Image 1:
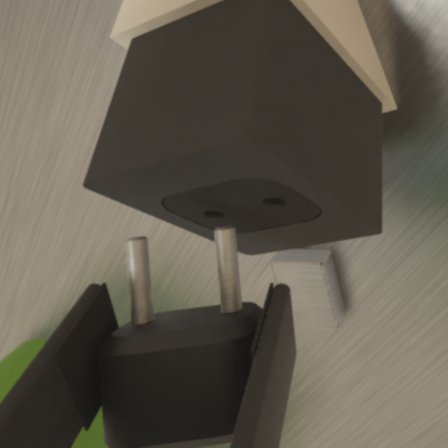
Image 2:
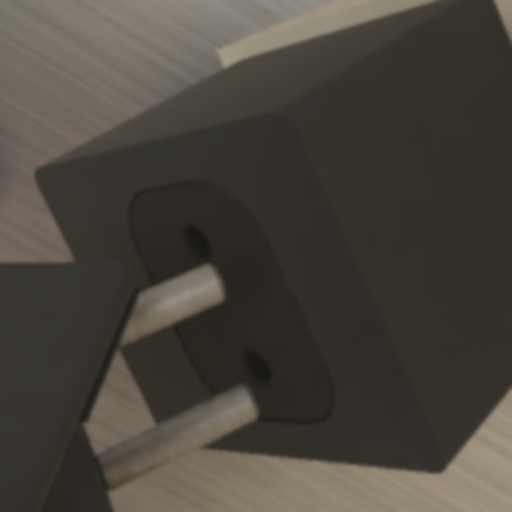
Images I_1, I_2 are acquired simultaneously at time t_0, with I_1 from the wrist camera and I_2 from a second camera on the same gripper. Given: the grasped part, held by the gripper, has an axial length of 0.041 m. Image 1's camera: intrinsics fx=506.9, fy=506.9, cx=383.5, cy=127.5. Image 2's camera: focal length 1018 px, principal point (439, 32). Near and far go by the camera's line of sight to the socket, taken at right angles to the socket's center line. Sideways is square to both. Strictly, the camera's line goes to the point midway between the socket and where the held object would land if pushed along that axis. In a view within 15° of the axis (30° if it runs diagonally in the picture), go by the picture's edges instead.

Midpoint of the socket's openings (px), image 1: (243, 208)
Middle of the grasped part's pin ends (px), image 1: (180, 232)
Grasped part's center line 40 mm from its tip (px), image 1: (196, 422)
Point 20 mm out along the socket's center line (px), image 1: (230, 290)
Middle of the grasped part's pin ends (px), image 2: (237, 342)
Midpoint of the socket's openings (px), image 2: (226, 306)
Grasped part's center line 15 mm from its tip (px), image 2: (106, 403)
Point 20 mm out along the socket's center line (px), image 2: (105, 400)
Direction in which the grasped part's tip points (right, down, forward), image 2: [0.86, -0.32, 0.39]
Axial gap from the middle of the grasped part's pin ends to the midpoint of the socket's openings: 10.9 mm
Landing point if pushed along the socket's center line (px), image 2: (300, 290)
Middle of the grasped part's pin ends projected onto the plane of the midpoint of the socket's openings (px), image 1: (190, 185)
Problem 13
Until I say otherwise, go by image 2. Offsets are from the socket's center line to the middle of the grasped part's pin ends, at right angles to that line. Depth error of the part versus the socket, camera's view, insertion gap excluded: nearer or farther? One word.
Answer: nearer
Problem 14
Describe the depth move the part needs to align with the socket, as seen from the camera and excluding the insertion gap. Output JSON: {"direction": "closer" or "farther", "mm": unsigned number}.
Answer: {"direction": "farther", "mm": 15.8}
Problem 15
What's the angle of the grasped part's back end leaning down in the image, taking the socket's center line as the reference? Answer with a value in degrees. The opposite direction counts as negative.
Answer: -15
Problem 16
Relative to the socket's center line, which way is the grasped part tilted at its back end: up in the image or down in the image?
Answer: Up
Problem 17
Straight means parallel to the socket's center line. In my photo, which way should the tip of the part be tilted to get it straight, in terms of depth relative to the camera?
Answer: Away from the camera
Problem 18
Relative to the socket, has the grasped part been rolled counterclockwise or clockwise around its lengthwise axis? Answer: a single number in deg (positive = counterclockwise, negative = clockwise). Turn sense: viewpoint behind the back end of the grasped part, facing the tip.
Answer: -26
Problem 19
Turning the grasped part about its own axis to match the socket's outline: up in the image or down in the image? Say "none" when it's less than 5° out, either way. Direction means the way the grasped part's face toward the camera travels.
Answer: Up
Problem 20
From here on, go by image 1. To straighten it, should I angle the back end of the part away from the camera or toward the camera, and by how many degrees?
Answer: Toward the camera, 23 degrees
